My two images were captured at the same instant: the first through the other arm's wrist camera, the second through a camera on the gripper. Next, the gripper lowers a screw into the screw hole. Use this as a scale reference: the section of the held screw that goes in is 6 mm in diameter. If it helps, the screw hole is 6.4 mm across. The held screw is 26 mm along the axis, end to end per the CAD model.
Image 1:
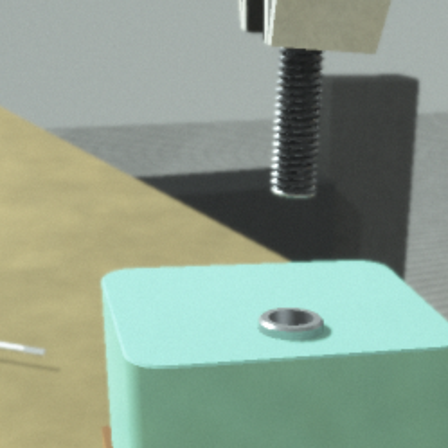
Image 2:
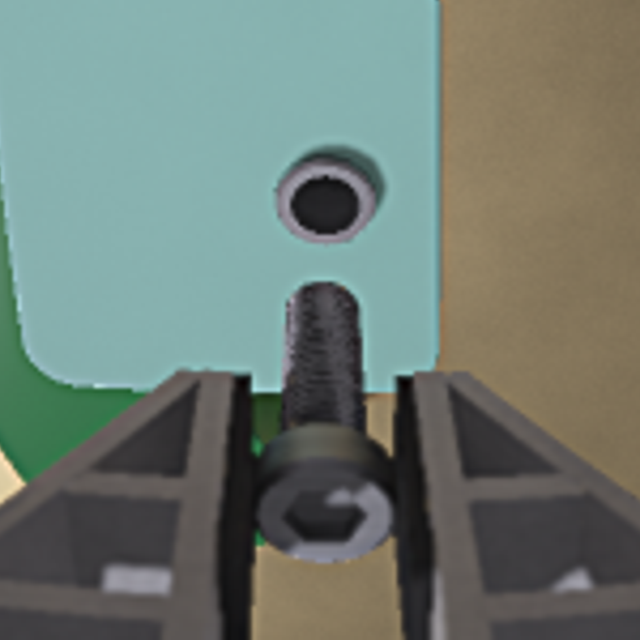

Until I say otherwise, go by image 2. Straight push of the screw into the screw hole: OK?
Yes. It's lined up and straight, so push it straight in.
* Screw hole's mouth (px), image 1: (291, 317)
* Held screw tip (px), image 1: (293, 192)
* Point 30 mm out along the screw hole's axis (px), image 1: (296, 93)
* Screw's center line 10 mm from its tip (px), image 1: (298, 114)
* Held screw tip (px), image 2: (322, 309)
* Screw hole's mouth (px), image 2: (325, 205)
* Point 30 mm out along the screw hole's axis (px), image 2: (321, 402)
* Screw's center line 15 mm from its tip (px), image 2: (323, 418)
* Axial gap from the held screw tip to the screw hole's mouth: 17.5 mm
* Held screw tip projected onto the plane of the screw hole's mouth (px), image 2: (324, 206)
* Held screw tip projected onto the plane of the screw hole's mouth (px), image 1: (290, 317)
